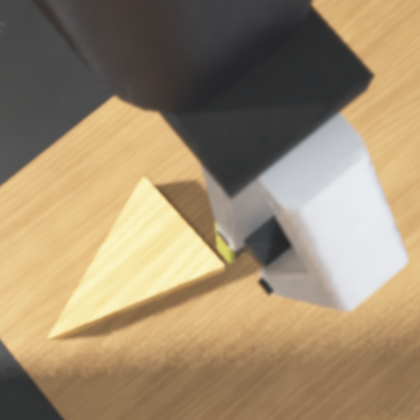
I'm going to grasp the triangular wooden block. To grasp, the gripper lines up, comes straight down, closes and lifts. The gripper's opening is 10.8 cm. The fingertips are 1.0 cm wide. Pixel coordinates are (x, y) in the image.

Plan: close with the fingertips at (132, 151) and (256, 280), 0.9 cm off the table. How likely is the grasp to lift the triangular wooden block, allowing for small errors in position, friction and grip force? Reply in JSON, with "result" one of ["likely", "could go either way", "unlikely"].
{"result": "could go either way"}
